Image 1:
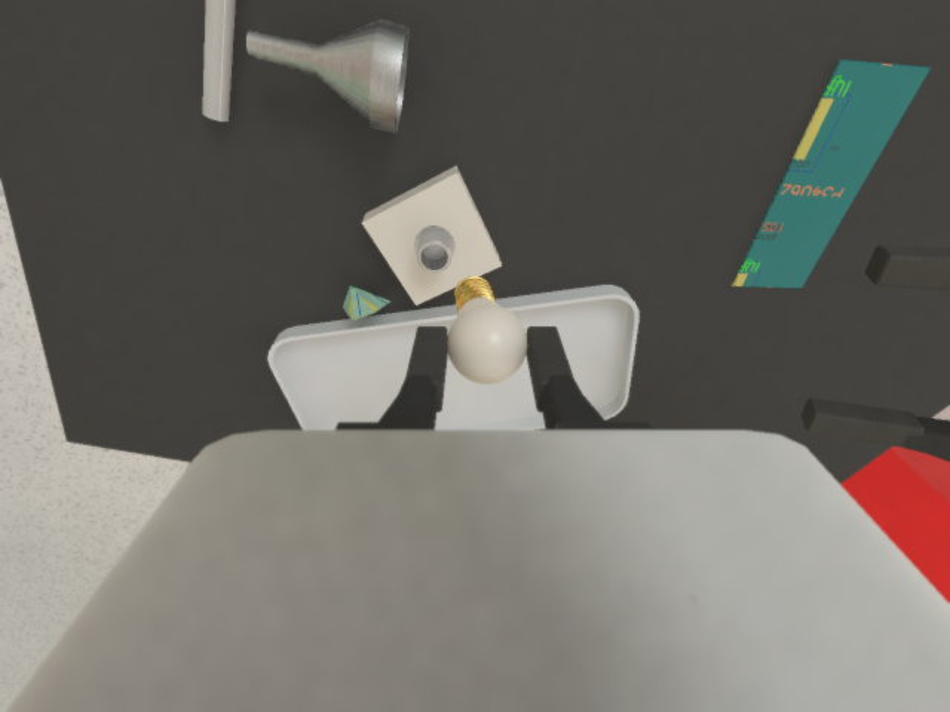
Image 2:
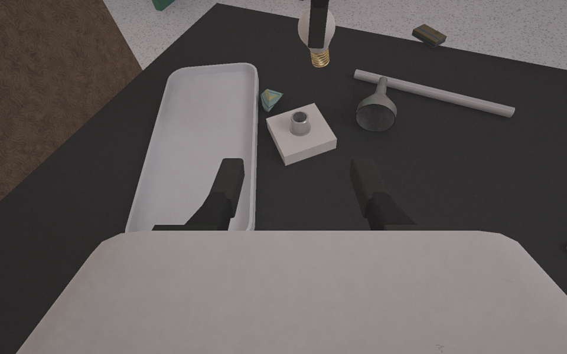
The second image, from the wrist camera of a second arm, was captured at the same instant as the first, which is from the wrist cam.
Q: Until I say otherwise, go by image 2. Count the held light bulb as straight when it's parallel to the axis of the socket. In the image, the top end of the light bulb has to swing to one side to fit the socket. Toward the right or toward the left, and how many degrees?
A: Toward the right, 7°

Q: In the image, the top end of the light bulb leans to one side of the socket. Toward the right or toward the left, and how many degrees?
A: Toward the left, 7°

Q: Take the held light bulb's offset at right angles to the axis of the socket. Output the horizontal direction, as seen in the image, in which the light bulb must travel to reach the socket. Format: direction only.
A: left

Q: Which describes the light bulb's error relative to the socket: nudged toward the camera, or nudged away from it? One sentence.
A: It's nudged toward the camera.
